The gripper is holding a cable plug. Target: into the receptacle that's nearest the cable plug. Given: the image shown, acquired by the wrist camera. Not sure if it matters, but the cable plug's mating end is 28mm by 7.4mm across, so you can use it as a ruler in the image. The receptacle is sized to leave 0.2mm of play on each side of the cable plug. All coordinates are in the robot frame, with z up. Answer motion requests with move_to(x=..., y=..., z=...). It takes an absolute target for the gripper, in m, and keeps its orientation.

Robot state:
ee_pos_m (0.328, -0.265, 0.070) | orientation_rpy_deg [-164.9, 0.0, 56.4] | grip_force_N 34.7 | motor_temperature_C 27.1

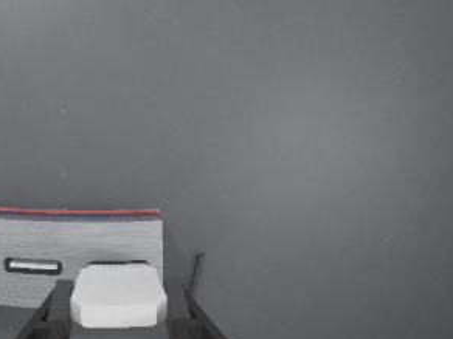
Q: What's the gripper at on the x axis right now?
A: 0.328
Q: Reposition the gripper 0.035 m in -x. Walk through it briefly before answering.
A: Now at (0.328, -0.265, 0.070)
Move by (-0.035, 0.000, 0.000)
x: 0.328 - 0.035 = 0.293
y: -0.265 + 0.000 = -0.265
z: 0.070 + 0.000 = 0.070
So: move_to(x=0.293, y=-0.265, z=0.070)
